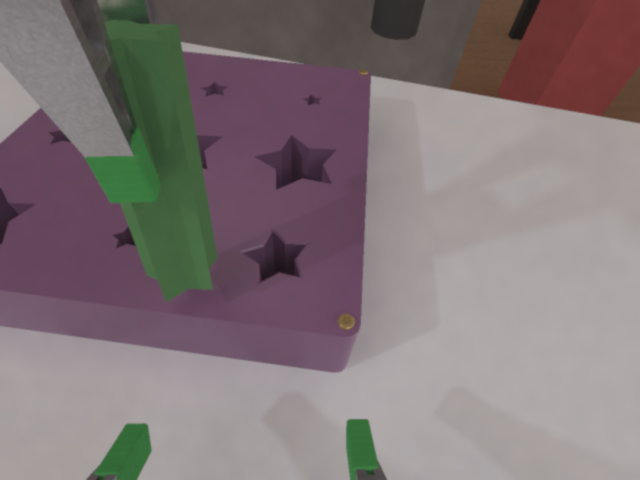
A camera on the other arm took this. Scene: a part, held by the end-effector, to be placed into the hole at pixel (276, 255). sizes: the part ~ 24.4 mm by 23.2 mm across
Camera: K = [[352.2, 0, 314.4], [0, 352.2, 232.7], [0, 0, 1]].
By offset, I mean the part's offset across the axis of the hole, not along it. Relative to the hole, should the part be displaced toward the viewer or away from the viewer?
Away from the viewer

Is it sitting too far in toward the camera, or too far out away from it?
Too far in toward the camera

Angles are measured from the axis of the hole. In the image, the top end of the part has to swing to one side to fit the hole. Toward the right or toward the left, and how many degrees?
Toward the left, 3.9°

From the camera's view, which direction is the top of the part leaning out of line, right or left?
Right

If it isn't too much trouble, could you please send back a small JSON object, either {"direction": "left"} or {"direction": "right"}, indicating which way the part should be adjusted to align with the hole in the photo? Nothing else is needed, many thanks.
{"direction": "right"}

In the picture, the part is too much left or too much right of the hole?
Too much left

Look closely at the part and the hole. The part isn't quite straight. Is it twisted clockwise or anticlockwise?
anticlockwise

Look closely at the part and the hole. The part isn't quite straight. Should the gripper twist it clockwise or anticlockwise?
clockwise

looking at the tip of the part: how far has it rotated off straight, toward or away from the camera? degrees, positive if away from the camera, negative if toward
-9.1°

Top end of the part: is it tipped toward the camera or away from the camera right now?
away

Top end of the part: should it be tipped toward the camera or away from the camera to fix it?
toward
